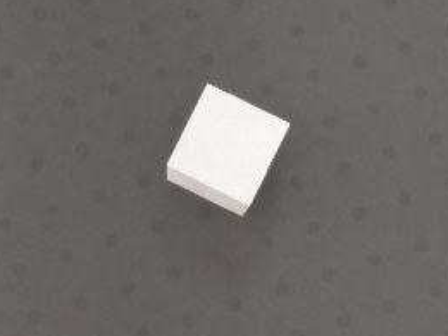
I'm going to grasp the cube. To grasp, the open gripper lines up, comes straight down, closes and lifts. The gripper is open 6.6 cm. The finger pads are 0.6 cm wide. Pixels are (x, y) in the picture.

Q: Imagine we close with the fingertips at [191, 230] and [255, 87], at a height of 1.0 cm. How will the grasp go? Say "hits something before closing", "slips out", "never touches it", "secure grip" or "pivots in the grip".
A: secure grip
